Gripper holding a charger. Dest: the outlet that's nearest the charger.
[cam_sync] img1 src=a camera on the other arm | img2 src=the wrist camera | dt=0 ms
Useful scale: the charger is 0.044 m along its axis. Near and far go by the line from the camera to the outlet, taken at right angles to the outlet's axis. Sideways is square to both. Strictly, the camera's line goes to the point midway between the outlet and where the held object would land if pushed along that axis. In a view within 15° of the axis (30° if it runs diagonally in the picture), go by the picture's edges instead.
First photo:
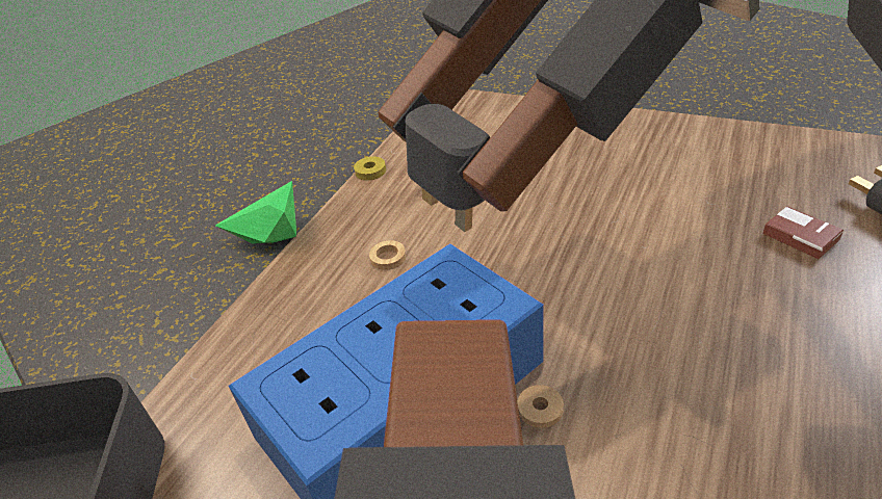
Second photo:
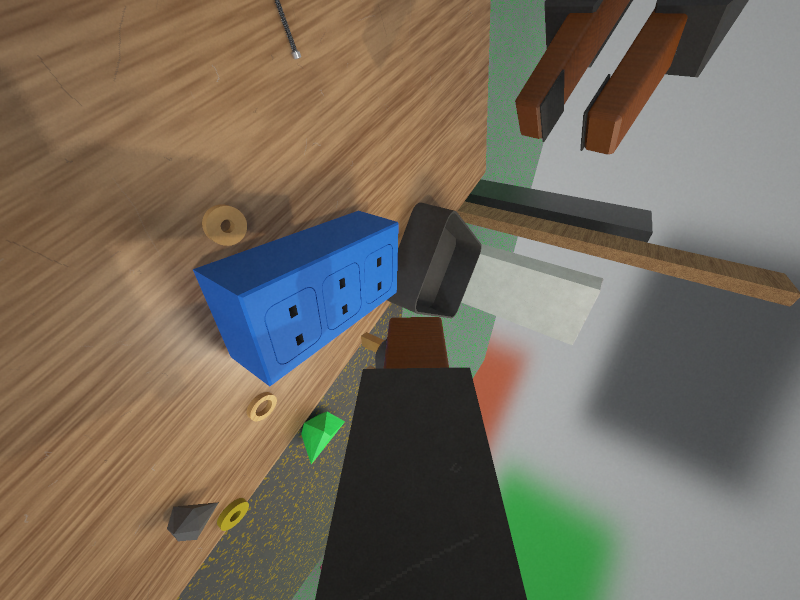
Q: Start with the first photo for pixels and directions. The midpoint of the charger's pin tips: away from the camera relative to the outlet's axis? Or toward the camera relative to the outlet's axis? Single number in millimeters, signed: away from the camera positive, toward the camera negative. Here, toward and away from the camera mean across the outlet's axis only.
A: -5.3

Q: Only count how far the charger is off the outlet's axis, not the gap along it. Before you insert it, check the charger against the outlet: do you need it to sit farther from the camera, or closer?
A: Farther

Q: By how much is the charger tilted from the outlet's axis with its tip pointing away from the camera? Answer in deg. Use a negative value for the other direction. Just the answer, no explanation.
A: 4

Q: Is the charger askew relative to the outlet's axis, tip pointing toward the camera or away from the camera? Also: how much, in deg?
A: away, 4°
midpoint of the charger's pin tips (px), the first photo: x=446, y=214
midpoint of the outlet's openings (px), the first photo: x=453, y=294
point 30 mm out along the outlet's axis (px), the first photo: x=447, y=247
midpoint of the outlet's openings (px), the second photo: x=296, y=326
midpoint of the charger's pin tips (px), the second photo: x=365, y=355
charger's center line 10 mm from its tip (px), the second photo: x=380, y=362
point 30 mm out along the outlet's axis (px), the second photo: x=332, y=346
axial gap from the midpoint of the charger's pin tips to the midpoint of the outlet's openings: 52.8 mm
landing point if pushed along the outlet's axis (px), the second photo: x=298, y=317
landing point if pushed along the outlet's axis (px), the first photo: x=456, y=301

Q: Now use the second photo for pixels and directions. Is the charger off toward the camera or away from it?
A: toward
